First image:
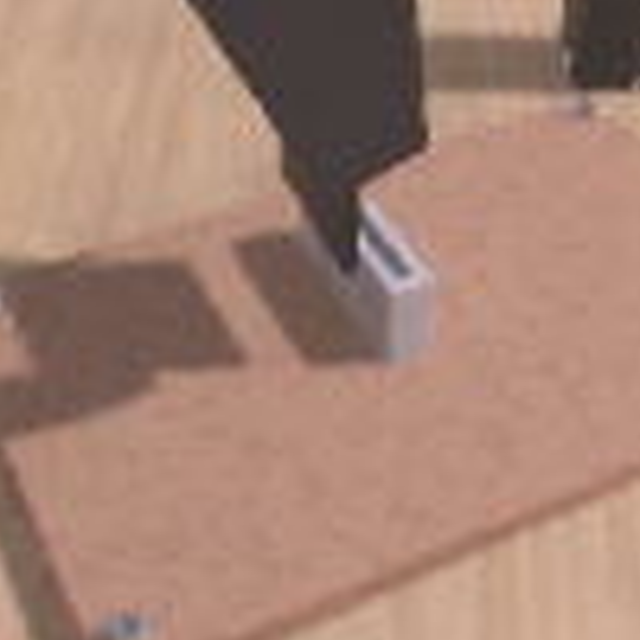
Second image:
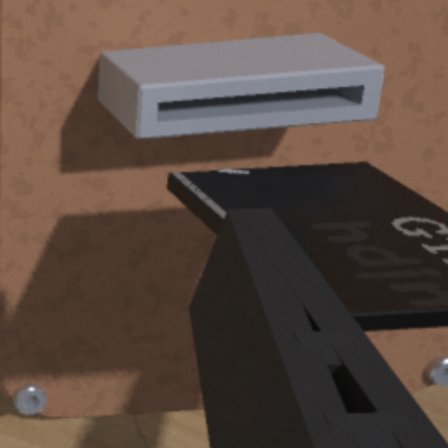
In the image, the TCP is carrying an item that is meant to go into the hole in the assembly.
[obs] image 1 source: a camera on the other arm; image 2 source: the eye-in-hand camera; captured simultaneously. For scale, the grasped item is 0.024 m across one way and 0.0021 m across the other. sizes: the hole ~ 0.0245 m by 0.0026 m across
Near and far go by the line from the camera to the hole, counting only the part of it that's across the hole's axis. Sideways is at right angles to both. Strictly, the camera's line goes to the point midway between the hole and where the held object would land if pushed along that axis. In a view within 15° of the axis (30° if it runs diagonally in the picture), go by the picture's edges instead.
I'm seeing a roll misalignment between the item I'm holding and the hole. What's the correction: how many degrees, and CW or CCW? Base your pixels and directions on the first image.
3° CCW
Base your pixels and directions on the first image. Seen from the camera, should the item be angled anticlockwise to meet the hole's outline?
Yes
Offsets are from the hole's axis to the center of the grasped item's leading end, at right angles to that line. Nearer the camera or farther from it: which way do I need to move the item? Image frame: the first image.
Farther from it.
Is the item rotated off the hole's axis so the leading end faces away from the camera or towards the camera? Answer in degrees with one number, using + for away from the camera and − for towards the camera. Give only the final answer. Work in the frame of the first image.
+2
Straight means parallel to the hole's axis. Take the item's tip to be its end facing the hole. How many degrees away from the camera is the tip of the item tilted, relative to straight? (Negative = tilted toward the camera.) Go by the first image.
2°
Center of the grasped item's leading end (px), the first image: (315, 218)
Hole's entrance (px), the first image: (364, 224)
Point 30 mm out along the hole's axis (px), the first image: (368, 57)
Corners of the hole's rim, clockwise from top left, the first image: (319, 179), (335, 174), (412, 273), (396, 279)
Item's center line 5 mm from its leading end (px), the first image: (316, 192)
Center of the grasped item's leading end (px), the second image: (265, 174)
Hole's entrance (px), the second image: (259, 103)
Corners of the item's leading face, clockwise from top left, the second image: (167, 172), (365, 160), (361, 176), (165, 187)
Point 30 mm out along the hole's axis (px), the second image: (419, 215)
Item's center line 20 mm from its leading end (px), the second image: (372, 254)
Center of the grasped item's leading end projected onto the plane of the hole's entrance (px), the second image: (249, 161)
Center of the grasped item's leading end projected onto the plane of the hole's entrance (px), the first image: (315, 238)
